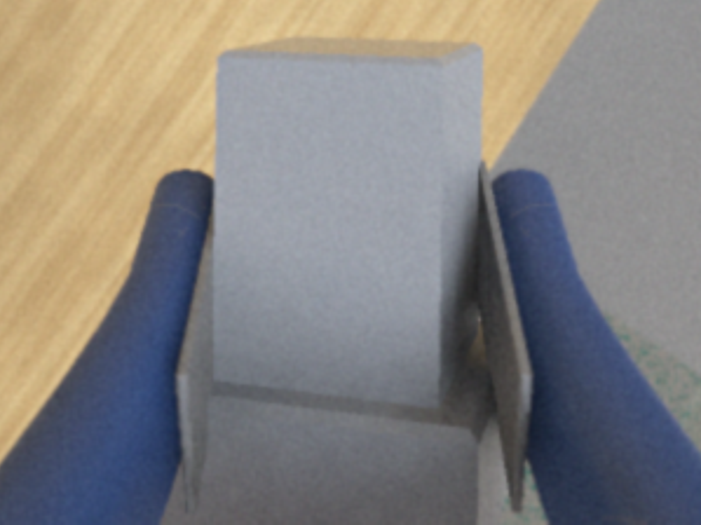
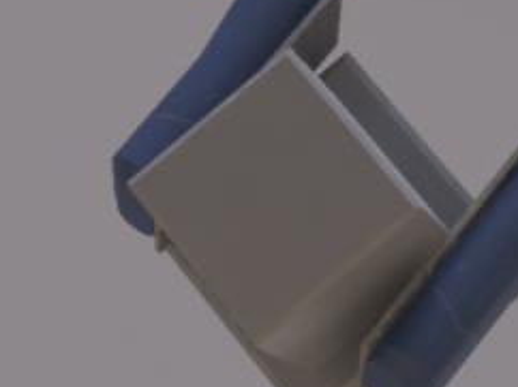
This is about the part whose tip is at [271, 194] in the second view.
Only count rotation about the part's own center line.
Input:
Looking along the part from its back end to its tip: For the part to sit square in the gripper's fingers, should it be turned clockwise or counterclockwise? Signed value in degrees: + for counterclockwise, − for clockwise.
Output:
-15.8
